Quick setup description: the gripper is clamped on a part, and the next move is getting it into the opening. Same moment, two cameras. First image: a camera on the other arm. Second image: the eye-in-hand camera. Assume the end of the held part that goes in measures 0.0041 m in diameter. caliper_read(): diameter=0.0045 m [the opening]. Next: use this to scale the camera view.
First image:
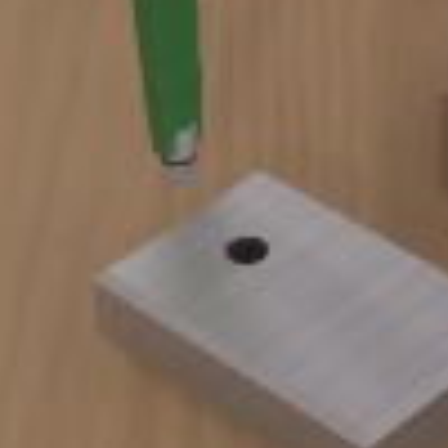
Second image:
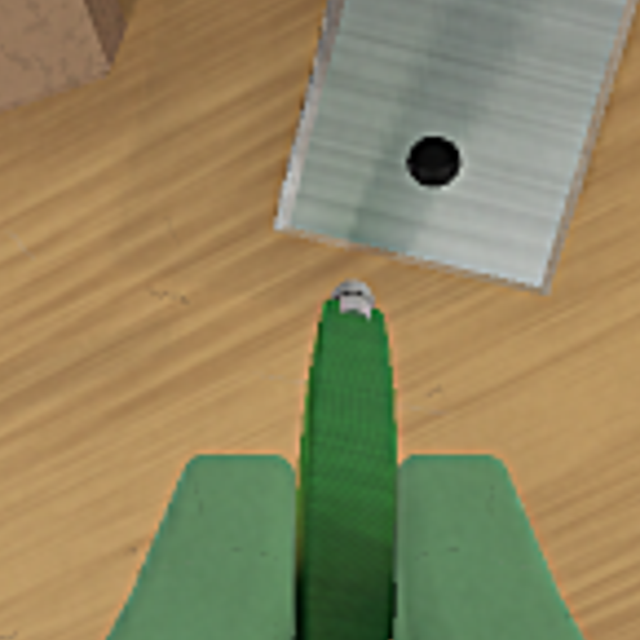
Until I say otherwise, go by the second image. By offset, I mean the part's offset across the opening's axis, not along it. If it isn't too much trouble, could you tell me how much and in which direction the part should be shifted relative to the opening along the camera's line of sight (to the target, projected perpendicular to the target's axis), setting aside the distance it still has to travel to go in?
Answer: 12.7 mm toward the camera

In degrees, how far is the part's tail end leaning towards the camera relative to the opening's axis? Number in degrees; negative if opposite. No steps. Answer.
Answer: 0

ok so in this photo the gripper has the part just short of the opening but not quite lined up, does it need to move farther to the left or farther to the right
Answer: farther to the right

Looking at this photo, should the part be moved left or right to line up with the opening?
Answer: It should be moved right.

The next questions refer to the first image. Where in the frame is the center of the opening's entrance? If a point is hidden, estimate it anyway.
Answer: x=246, y=250

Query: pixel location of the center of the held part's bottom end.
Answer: x=179, y=177

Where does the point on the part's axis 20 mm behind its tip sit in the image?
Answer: x=167, y=27

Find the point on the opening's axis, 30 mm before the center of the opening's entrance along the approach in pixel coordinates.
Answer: x=232, y=15

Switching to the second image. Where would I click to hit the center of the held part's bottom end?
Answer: x=352, y=300

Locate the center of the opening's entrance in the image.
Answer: x=433, y=162

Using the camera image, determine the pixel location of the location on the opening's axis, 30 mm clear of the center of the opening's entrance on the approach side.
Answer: x=443, y=277

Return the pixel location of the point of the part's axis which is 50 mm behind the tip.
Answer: x=345, y=549

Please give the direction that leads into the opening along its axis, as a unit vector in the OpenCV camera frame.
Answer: [0.01, -0.40, 0.92]

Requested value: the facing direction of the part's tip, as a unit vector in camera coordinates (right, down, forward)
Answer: [0.01, -0.40, 0.92]

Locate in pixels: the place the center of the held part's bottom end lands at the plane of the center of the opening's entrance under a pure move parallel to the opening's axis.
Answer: x=352, y=299

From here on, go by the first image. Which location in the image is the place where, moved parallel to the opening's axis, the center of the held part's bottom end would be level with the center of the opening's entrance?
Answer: x=180, y=181
